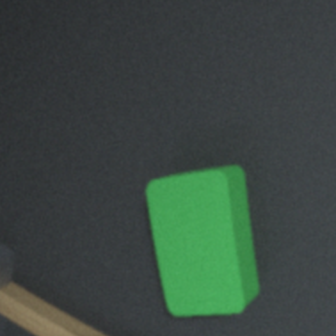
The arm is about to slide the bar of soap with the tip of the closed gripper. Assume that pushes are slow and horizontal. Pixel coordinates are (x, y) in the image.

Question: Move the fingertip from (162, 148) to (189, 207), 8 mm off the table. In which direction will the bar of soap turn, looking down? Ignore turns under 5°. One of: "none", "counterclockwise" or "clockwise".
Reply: none

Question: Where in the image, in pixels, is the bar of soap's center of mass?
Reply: (203, 241)

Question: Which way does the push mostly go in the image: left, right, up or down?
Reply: down
